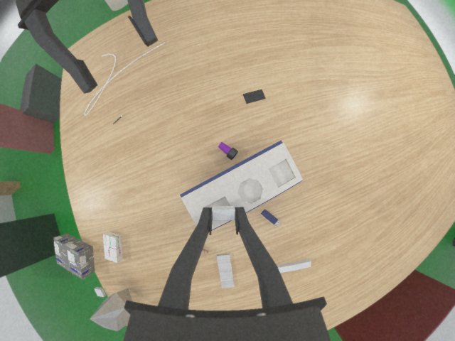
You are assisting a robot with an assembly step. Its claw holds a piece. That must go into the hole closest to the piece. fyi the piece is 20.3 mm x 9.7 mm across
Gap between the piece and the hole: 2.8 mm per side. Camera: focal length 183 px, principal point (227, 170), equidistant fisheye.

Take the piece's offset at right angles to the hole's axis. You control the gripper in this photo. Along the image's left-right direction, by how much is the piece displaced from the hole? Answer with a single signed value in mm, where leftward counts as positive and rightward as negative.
-6.2 mm
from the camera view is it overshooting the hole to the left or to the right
to the right
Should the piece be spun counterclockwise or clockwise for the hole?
Counterclockwise
